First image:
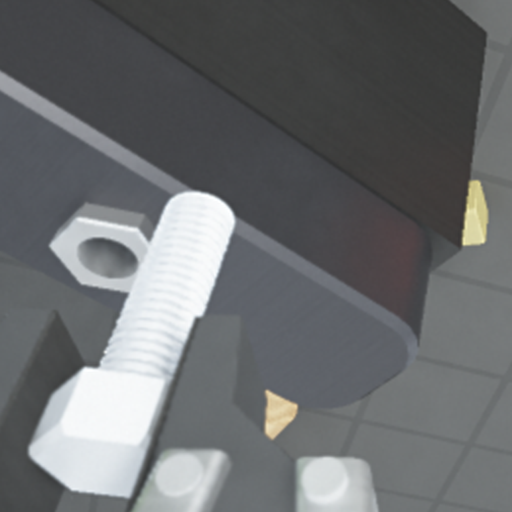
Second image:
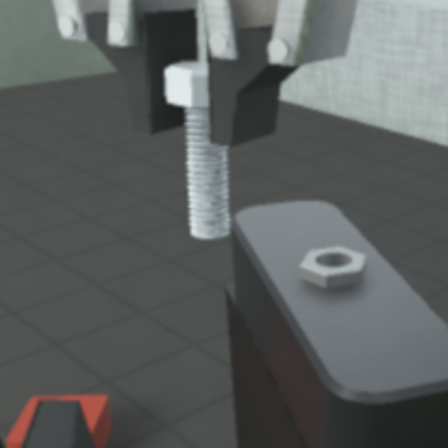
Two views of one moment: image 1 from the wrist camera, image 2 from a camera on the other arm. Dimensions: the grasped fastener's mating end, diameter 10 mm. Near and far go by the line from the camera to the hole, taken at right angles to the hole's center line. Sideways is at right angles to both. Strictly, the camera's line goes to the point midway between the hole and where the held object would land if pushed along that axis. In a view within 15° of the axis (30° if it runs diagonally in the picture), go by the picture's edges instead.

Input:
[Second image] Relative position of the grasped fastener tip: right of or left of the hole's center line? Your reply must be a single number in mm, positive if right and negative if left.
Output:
-32.4
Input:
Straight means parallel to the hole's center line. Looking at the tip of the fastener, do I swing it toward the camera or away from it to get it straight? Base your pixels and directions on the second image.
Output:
Away
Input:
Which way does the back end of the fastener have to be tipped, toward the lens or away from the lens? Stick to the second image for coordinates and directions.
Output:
Toward the lens
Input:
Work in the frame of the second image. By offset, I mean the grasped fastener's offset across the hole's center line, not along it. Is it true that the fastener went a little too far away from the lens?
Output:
No
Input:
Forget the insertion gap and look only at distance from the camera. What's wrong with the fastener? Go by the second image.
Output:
Too close to the camera.
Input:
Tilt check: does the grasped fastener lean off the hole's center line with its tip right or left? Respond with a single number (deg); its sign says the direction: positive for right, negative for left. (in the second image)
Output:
-2
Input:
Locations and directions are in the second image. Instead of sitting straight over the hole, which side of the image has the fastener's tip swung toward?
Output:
Left
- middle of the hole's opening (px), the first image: (107, 258)
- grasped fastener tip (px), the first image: (201, 214)
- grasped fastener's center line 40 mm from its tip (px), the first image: (109, 454)
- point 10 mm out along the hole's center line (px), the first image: (85, 301)
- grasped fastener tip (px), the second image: (210, 232)
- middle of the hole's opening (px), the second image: (333, 259)
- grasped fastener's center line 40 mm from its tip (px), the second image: (204, 74)
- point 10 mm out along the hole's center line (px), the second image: (333, 226)
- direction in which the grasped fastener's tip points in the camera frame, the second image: [-0.05, 0.92, 0.38]
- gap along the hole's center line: 11.8 mm
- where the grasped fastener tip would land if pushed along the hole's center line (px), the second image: (213, 273)
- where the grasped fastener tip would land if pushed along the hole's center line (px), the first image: (222, 164)
